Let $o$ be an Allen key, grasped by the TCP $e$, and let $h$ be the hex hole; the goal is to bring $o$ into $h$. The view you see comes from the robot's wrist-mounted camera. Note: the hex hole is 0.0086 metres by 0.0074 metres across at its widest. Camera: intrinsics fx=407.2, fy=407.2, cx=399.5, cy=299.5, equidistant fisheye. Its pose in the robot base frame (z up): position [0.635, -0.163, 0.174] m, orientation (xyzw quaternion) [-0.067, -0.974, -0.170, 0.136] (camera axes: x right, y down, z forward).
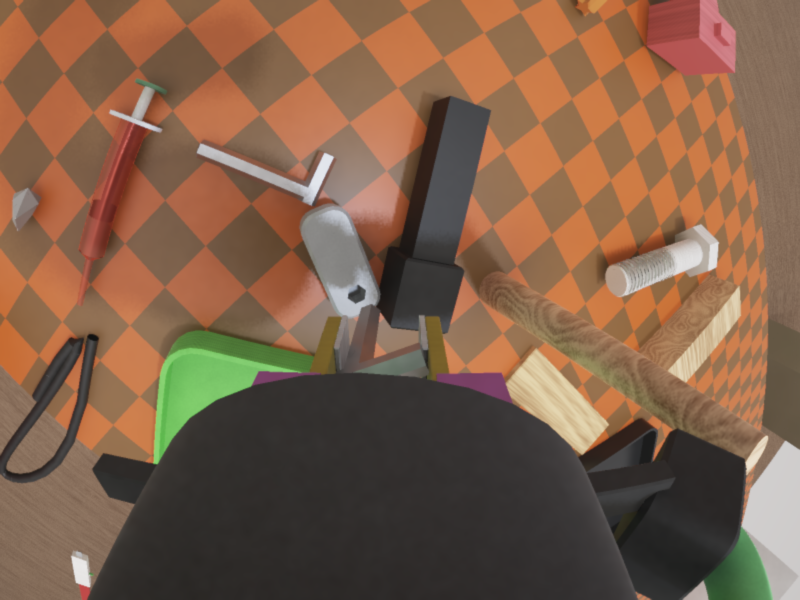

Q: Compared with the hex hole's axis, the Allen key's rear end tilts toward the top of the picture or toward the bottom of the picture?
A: Up
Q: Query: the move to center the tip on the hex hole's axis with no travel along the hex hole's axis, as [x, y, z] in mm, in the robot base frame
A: [-0.3, 1.3, 0.0]
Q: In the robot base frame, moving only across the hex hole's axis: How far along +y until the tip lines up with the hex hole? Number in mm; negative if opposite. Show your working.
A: Move right ≈ 0.4 mm, along [-1.00, 0.09, 0.00]
Move toward the bottom of the picture ≈ 1.3 mm, along [0.09, 1.00, 0.00]
y: 0.4 × 0.09 + 1.3 × 1.0 = 1.3 mm
Answer: 1.3
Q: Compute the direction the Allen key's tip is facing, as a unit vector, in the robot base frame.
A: [-0.28, 0.06, -0.96]
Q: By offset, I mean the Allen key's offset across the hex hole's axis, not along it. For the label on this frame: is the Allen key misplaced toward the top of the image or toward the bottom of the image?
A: Top
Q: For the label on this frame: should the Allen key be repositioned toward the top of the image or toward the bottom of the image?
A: Bottom
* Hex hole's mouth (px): (356, 294)
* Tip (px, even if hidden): (370, 313)
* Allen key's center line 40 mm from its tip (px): (359, 362)
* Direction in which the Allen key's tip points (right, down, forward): [0.00, -0.29, 0.96]
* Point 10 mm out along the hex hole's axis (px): (361, 301)
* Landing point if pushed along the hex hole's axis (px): (355, 291)
